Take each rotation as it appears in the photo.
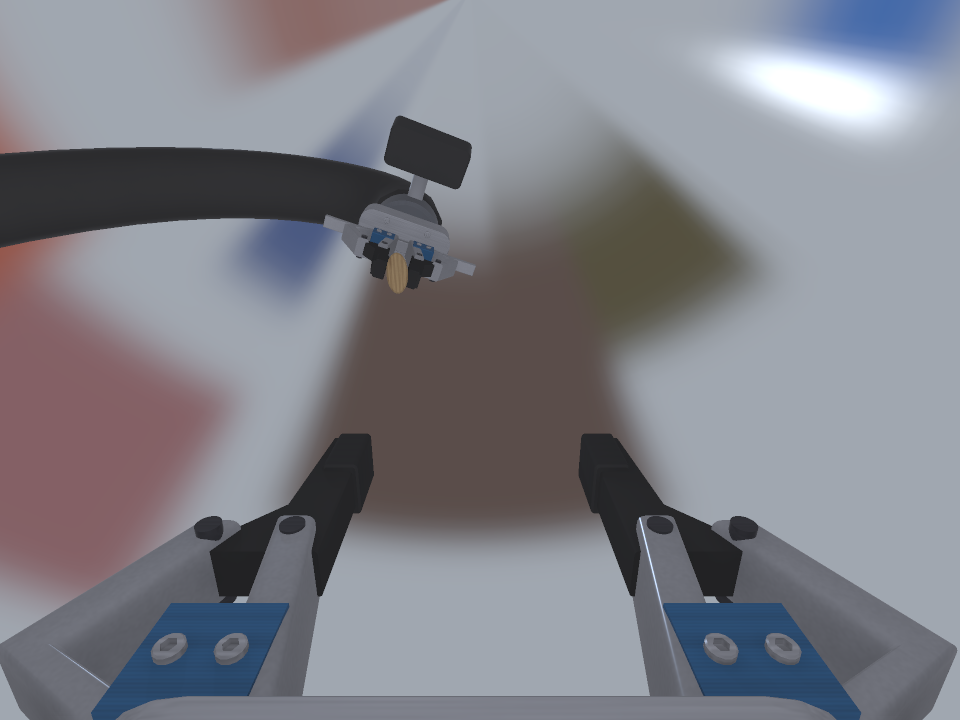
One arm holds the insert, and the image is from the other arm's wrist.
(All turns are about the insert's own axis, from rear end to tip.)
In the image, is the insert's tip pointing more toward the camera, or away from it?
Toward
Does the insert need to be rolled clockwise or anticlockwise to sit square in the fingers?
Clockwise
